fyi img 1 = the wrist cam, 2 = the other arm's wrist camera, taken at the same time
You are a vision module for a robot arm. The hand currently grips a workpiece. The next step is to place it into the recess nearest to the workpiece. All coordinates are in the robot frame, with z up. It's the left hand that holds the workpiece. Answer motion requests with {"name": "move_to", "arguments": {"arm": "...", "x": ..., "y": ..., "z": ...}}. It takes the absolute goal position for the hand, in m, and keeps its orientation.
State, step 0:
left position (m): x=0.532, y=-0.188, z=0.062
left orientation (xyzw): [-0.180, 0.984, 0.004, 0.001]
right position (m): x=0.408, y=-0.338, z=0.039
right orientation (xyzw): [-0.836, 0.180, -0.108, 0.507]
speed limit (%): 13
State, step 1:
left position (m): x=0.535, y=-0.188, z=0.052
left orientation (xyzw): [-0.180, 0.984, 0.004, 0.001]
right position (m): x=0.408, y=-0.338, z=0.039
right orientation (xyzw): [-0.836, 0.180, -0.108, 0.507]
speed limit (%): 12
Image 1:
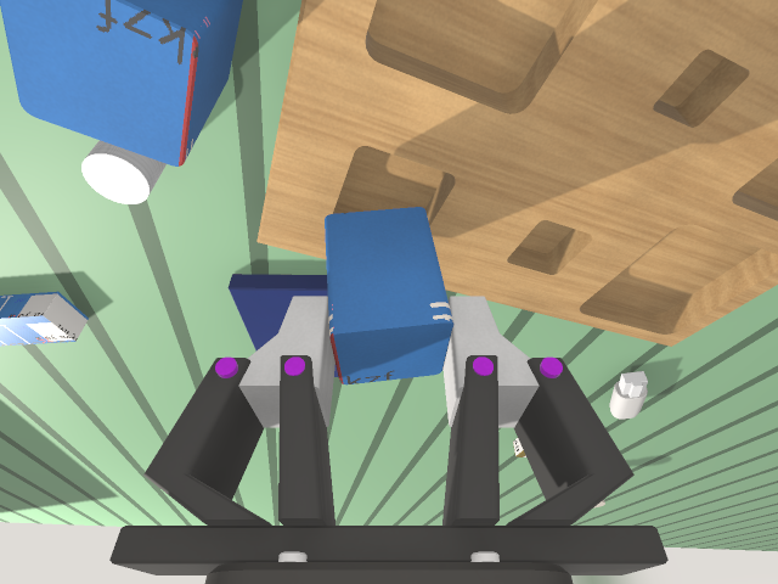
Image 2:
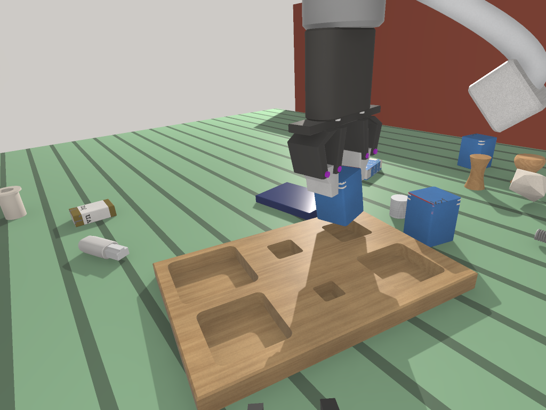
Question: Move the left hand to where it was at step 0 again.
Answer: {"name": "move_to", "arguments": {"arm": "left", "x": 0.532, "y": -0.188, "z": 0.062}}
